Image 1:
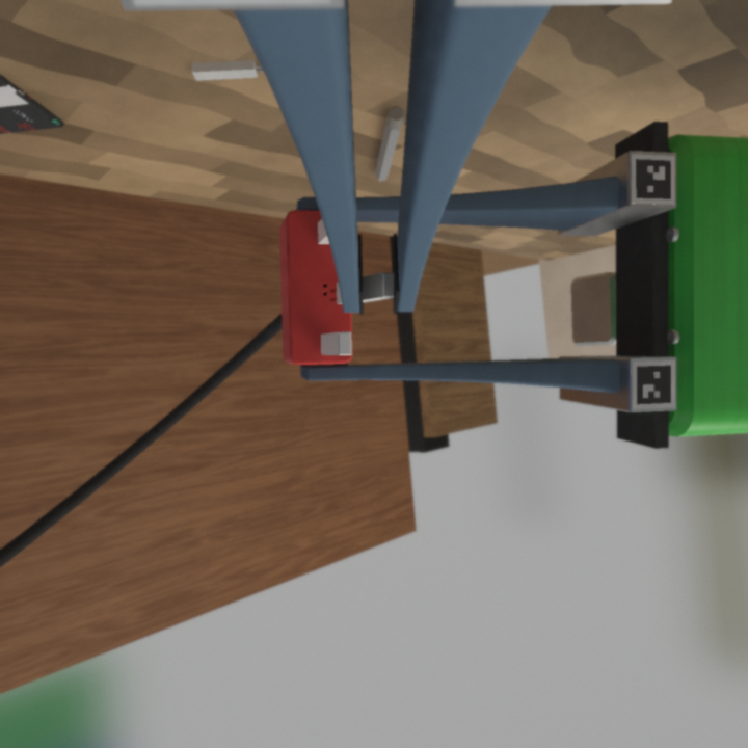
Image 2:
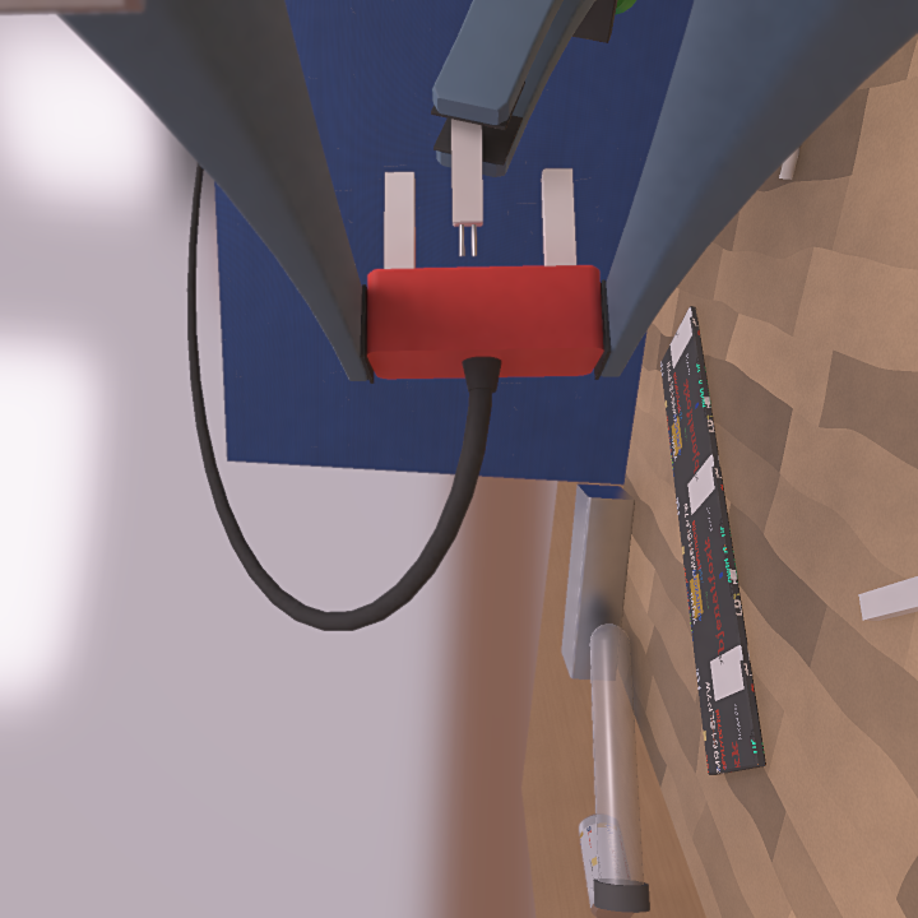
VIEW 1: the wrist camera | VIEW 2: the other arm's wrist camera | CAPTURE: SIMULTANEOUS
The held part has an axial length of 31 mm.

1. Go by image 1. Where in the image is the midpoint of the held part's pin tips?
(331, 295)

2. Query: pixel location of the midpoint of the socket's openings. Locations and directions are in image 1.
(325, 289)

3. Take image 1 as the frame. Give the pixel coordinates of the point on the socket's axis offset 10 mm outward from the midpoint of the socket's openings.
(332, 285)

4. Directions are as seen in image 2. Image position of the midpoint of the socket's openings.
(480, 282)

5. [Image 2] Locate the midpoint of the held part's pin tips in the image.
(468, 256)

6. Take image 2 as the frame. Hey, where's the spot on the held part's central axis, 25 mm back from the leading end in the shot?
(466, 129)

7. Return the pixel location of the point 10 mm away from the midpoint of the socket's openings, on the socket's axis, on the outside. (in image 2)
(479, 237)

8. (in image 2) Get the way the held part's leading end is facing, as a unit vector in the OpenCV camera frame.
[0.02, 0.99, 0.11]

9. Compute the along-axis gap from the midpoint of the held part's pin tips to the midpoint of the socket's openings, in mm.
6 mm

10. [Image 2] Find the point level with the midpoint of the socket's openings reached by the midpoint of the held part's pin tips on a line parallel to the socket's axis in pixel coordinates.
(468, 281)

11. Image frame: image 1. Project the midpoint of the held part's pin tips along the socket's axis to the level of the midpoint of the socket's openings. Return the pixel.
(327, 297)

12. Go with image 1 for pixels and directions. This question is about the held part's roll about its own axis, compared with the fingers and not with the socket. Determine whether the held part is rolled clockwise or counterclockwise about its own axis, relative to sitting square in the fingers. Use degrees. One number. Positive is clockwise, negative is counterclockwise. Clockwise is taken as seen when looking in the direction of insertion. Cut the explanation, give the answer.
0

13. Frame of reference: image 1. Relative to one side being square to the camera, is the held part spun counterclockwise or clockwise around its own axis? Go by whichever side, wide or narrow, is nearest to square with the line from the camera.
Clockwise

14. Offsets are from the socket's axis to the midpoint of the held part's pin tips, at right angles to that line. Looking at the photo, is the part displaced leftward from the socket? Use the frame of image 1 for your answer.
No

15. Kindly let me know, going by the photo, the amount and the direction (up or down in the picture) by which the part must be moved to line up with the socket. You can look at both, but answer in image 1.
Up, 2 mm

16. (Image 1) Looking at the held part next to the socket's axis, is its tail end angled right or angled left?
Right
